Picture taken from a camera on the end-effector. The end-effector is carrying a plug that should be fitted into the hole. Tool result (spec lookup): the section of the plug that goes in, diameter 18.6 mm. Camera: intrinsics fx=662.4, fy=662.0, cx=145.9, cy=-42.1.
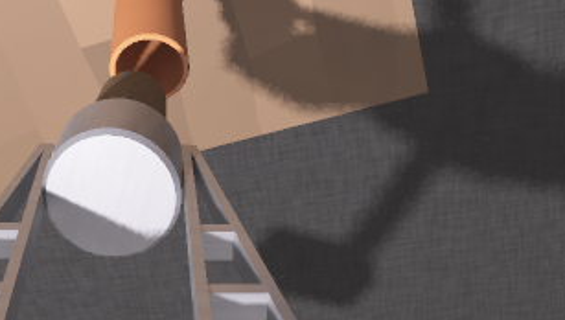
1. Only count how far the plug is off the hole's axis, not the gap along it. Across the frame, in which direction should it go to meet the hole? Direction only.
right
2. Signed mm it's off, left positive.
4 mm
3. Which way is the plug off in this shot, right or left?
It's off to the left.
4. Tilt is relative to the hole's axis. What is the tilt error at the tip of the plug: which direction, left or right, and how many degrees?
Right, 4°
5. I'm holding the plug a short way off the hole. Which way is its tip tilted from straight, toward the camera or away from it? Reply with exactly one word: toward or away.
away
